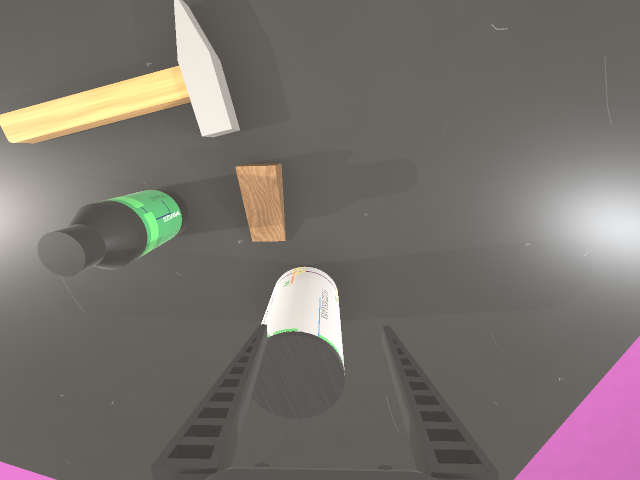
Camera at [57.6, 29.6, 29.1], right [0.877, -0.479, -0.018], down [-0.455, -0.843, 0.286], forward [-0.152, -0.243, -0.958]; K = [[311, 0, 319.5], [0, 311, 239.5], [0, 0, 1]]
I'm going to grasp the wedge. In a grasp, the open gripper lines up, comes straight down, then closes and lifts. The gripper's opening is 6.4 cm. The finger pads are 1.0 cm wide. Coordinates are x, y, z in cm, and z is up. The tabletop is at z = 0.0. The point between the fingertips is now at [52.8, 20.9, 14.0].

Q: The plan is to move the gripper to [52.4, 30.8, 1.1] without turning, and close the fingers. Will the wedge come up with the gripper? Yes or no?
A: Yes

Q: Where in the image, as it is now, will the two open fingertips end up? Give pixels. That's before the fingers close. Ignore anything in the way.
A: [231, 165] and [303, 165]

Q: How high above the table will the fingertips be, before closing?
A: 1.1 cm
